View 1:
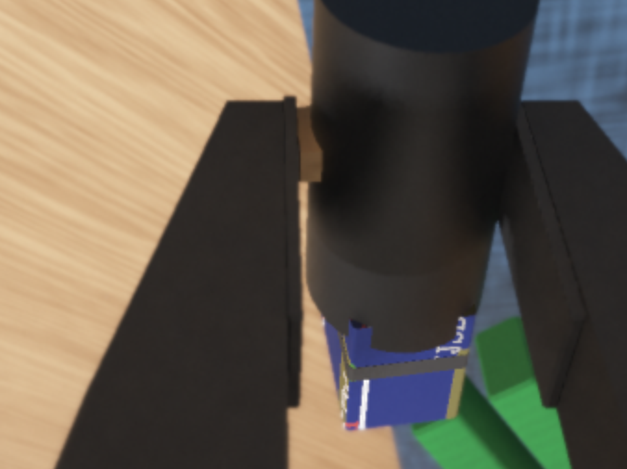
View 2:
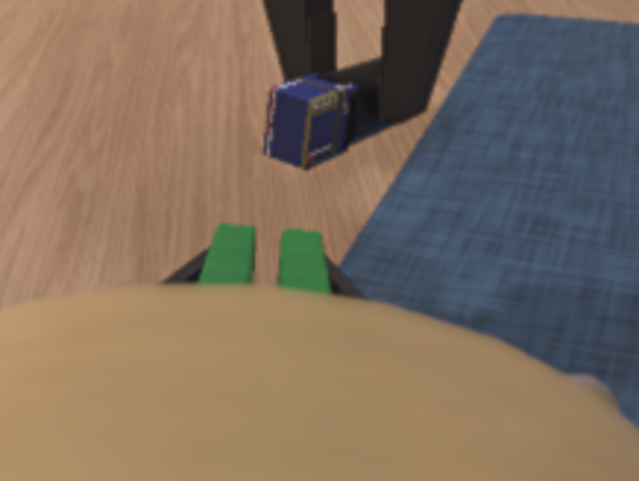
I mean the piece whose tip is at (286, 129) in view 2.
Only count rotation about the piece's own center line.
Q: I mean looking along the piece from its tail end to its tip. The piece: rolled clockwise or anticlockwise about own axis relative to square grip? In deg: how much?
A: anticlockwise, 7°

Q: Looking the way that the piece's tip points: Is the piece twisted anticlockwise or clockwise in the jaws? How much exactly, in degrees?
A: anticlockwise, 7°

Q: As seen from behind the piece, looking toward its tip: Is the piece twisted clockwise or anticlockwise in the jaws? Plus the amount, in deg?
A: anticlockwise, 7°
